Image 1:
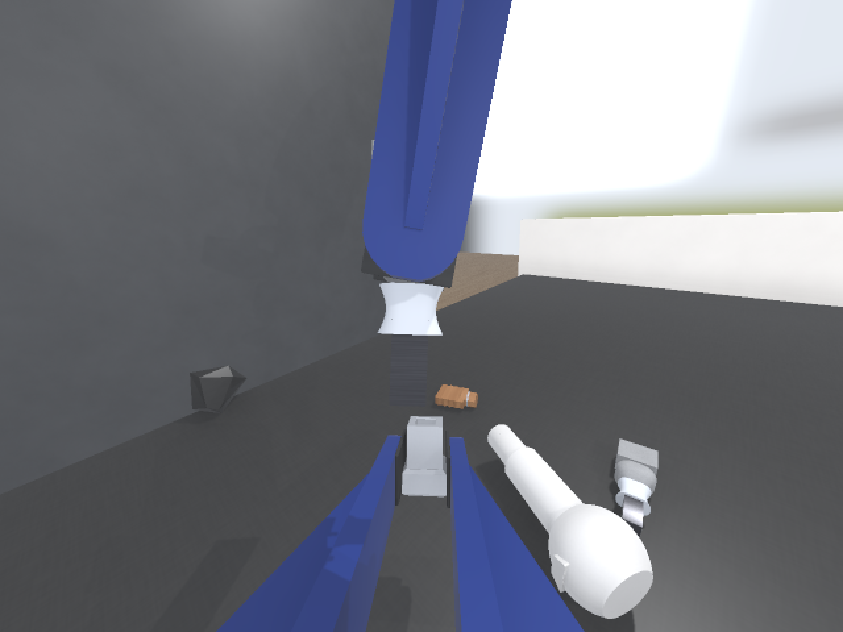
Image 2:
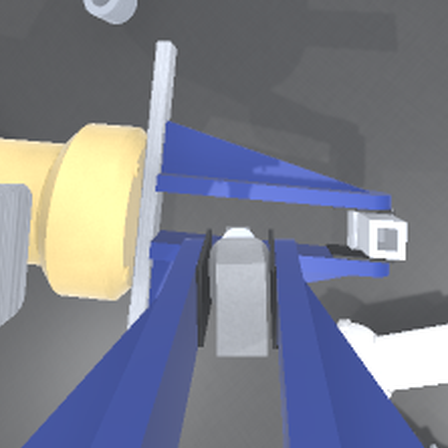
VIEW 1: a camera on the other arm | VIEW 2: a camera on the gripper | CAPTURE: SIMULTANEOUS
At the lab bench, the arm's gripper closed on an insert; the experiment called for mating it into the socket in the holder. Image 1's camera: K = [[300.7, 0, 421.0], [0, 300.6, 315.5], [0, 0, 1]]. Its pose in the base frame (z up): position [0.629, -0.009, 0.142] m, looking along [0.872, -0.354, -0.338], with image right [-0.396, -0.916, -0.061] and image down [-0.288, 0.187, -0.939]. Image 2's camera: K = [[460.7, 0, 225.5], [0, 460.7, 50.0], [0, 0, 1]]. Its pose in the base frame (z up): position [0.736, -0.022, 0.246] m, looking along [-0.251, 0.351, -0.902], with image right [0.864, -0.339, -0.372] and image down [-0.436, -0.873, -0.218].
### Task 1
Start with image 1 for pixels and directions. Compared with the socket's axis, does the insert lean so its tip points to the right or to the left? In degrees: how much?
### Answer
left, 1.5°
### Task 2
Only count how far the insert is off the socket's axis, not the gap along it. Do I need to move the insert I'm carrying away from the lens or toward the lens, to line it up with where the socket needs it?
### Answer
I need to move it away from the lens.
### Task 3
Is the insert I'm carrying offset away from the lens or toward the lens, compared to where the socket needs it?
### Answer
It's offset toward the lens.
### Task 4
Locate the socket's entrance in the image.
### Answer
(425,421)
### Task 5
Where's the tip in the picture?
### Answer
(407,401)
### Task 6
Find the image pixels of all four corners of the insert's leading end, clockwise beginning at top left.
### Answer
(391,396), (424,397), (425,406), (389,405)
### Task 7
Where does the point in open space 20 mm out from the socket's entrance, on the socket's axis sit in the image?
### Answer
(426,368)
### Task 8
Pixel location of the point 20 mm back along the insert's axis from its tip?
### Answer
(411,304)
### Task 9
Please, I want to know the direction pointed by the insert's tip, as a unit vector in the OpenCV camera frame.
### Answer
[-0.03, 1.00, -0.02]
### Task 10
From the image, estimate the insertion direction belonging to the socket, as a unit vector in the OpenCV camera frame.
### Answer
[-0.01, 1.00, -0.05]
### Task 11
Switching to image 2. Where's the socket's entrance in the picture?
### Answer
(388,239)
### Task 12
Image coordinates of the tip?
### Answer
(238,239)
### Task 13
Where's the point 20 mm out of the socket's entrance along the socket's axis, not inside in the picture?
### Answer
(411,255)
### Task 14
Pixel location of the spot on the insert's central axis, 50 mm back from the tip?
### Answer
(241,307)
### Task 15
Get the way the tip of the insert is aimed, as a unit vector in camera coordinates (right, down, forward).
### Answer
[0.01, 0.13, 0.99]
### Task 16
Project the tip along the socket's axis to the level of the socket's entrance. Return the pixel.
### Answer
(235,225)
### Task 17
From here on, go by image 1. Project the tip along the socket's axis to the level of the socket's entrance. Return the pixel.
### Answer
(407,500)
